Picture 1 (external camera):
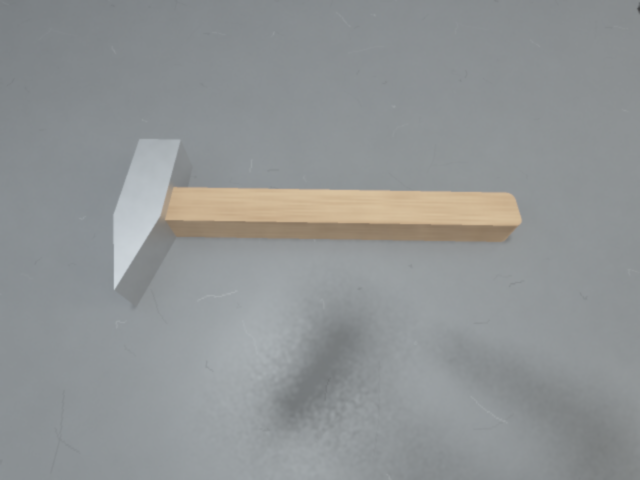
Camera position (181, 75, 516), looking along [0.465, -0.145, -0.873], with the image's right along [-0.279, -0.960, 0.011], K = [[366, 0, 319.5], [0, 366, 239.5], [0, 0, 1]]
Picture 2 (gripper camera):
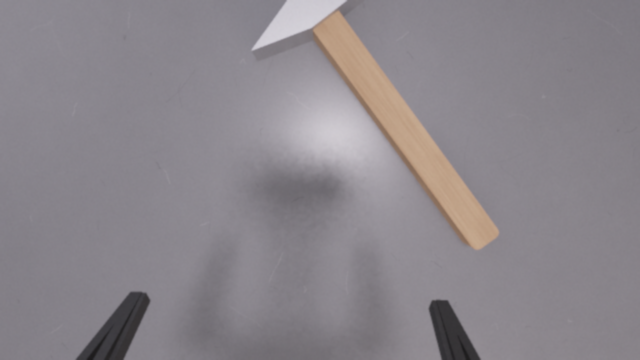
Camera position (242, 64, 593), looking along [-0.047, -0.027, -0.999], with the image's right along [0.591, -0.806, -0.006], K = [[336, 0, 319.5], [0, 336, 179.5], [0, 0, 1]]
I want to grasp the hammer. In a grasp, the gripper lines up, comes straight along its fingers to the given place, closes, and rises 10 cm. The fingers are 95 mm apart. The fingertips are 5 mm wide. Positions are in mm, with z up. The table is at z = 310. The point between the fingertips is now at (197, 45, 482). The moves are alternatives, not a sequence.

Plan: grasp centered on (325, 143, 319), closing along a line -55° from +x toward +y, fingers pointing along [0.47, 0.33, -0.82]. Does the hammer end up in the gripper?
No.

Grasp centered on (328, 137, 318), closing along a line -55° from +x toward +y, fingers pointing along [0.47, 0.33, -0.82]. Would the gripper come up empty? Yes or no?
Yes
